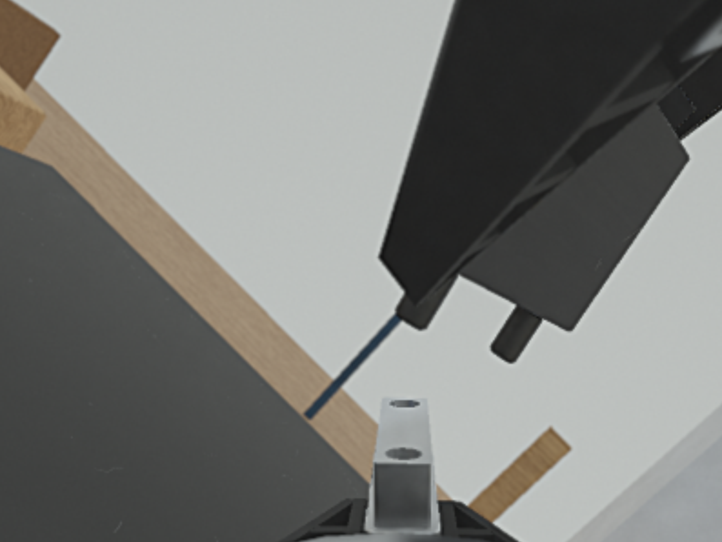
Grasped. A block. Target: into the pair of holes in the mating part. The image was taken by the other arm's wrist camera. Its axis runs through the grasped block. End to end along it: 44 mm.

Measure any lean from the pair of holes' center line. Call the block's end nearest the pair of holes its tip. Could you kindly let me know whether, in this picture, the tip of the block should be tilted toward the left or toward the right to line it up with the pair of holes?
The tip should be tilted toward the right.

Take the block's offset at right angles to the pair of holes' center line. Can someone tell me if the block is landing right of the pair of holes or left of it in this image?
It's landing right of it.
